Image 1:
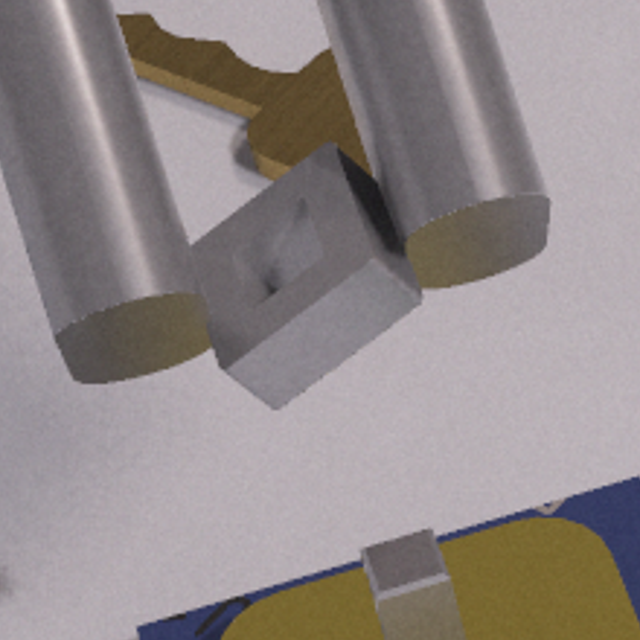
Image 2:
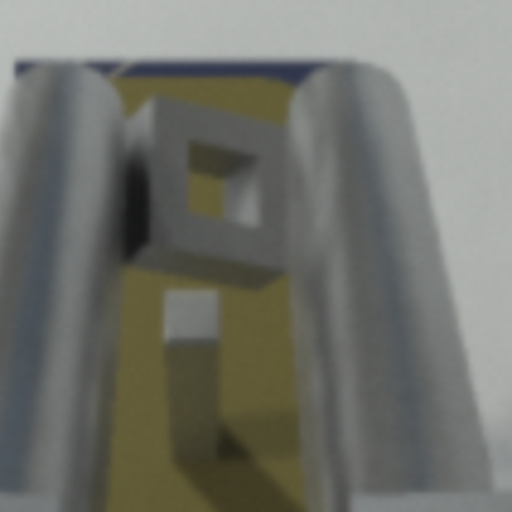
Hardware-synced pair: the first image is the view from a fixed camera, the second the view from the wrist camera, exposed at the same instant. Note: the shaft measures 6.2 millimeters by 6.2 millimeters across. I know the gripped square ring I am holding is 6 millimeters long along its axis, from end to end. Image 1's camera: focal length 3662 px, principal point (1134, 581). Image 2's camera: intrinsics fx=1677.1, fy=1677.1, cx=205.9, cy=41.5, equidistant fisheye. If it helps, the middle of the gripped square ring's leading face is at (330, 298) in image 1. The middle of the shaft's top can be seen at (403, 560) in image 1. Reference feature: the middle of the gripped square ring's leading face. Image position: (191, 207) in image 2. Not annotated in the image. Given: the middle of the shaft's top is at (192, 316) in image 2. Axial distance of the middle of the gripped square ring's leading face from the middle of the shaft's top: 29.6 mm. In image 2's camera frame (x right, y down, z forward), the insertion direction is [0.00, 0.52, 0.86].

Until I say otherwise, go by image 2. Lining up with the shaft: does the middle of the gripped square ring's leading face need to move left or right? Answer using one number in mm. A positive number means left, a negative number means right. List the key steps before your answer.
Lower end at (191, 207), shaft at (192, 316)
Gap along the axis ≈ 29.6 mm
Pushed straight on, it lands at (193, 322)
Its miss has a component of 1.2 px right
Scale that way ≈ 9.12 px/mm
Offset = 1.2 / 9.12 = 0.1 mm
So: 0.1
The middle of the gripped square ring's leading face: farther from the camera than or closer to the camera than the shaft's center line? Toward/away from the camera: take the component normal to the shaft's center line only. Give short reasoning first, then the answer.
Image 2: lower end at (191, 207), shaft at (192, 316)
Image 1: lower end at (330, 298), shaft at (403, 560)
Let g be the gap along the axis, d the offset away from image 2's camera, and s the offset to the right in image 2
s ≈ 0.1 mm
In image 2 it looks 10.3 mm out along the axis: 0.37 g + 0.93 d = 10.3
In image 1 it looks 20.7 mm out along the axis: 0.68 g - 0.73 d - 0.06 s = 20.7
Solving: g = 29.7 mm, d = -0.7 mm
So: closer
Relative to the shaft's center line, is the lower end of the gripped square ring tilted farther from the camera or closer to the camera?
farther
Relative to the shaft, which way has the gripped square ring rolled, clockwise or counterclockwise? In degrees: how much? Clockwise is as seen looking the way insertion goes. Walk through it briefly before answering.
Across its lower end, its midline runs from (190, 280) to (192, 136)
Matched to the shaft, that would run from (190, 280) to (192, 136)
So it's rolled about 0°
So: 0°
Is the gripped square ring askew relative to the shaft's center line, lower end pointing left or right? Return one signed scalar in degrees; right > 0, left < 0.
-28
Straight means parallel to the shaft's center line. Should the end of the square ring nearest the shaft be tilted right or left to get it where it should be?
right
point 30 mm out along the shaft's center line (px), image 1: (333, 300)
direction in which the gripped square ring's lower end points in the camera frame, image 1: [0.47, 0.47, 0.75]
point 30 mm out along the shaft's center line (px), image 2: (190, 198)
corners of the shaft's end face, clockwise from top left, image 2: (168, 294), (216, 294), (216, 338), (168, 338)
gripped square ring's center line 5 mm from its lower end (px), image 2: (216, 188)
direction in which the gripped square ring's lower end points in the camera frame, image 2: [-0.46, 0.43, 0.78]
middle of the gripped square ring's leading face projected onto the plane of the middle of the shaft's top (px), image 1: (399, 554)
